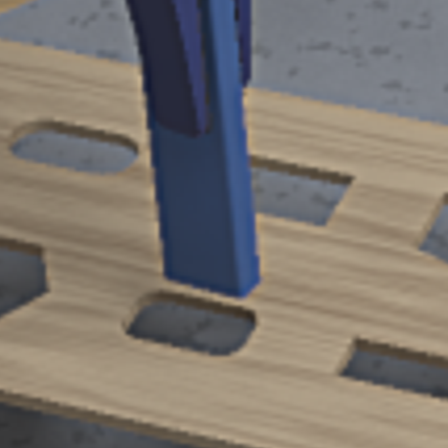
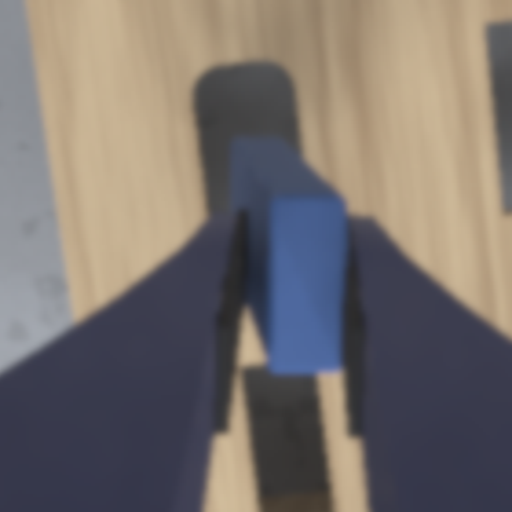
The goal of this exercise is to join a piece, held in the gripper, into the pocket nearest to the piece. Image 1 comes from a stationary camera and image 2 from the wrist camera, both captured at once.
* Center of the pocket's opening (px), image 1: [190, 322]
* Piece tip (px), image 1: [212, 281]
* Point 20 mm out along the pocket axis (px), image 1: [178, 221]
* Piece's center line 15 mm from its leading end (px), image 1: [203, 197]
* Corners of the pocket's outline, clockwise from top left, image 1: [145, 285], [265, 311], [235, 360], [114, 333]
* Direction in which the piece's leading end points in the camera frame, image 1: [0.09, 0.82, 0.56]
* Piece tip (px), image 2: [256, 202]
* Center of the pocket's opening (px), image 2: [250, 150]
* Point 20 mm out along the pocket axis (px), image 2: [244, 181]
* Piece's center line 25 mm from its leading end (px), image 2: [276, 234]
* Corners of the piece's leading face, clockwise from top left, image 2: [230, 136], [285, 137], [283, 267], [228, 266]
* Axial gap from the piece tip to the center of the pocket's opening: 8.9 mm
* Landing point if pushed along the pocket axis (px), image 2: [258, 187]
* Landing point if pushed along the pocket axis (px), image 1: [217, 326]

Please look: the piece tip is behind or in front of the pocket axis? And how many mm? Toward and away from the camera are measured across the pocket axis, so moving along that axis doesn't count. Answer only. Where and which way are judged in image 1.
1.6 mm in front

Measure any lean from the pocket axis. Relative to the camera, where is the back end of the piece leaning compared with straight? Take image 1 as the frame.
Away from the camera

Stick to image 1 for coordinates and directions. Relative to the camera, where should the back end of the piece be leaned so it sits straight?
Toward the camera

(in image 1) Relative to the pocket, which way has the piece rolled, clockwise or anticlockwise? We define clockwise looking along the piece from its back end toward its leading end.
Clockwise

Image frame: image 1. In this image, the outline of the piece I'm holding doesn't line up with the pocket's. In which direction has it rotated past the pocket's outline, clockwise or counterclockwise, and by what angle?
Clockwise, 8°.
